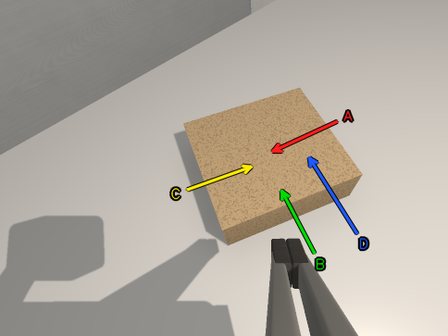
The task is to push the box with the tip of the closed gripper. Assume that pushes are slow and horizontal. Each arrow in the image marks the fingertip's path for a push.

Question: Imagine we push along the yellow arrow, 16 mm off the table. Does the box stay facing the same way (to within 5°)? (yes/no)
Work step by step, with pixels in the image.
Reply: The push goes from [187, 189] to [251, 166].
In the image, it goes mostly right.
The center of mass is at [266, 159].
The push's line passes through the center of mass.
Pushing right, through the center of mass, slides it with almost no turn.
Answer: yes
